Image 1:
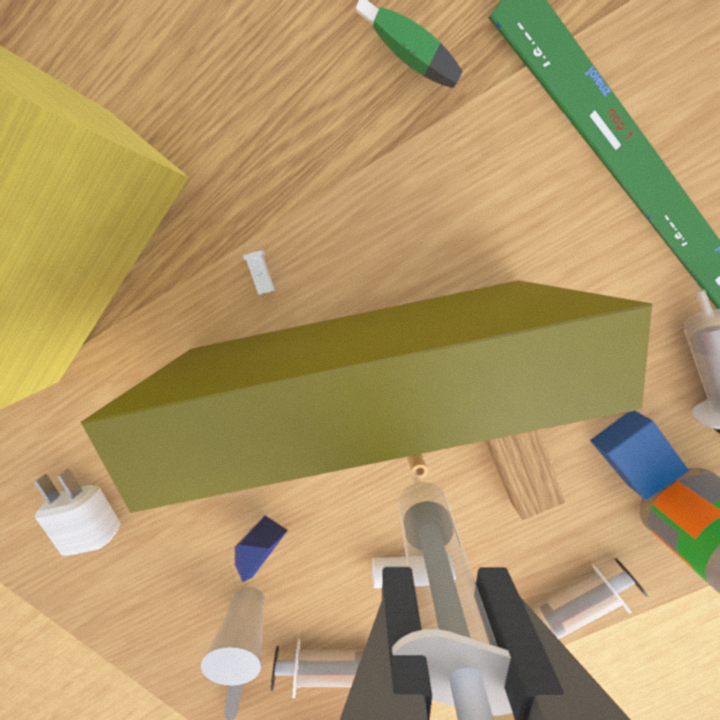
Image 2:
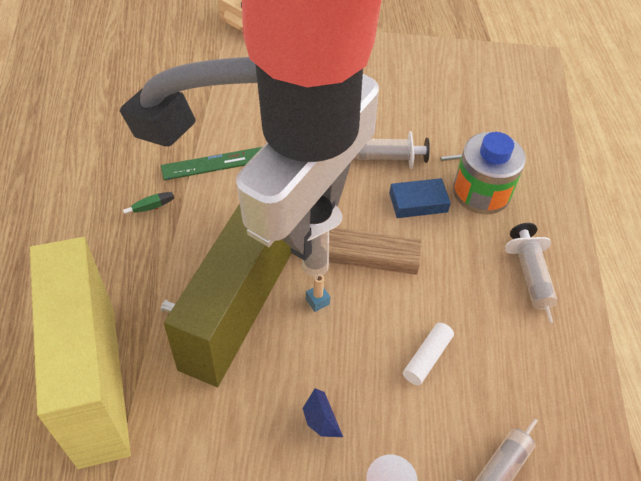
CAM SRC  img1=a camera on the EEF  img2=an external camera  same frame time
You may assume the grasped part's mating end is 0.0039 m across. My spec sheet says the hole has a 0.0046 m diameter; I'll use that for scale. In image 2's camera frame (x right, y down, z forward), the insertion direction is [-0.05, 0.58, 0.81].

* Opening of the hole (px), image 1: [419, 471]
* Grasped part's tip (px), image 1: [414, 473]
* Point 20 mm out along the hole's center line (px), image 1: [431, 502]
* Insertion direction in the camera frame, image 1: [-0.06, -0.32, 0.95]
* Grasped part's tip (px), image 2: [315, 278]
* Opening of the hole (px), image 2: [319, 278]
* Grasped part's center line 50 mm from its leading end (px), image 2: [315, 242]
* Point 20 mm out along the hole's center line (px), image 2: [320, 263]
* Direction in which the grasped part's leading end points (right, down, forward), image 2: [-0.01, 0.55, 0.84]
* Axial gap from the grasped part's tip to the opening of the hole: 2.7 mm
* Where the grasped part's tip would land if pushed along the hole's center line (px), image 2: [315, 280]
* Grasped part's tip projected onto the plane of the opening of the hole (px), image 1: [413, 469]
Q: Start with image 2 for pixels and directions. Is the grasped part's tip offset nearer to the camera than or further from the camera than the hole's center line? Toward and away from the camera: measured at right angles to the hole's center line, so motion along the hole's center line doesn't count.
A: Nearer
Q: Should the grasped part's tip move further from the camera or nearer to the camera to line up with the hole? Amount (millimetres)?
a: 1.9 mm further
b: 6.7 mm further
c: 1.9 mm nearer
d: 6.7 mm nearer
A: a
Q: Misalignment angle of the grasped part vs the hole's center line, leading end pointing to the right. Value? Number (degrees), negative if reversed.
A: 2.1
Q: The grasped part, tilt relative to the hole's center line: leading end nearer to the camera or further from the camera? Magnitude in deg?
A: Further, 2.6 degrees
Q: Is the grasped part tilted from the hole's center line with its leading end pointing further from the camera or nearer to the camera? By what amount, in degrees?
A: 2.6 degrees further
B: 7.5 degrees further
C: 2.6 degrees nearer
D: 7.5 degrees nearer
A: A
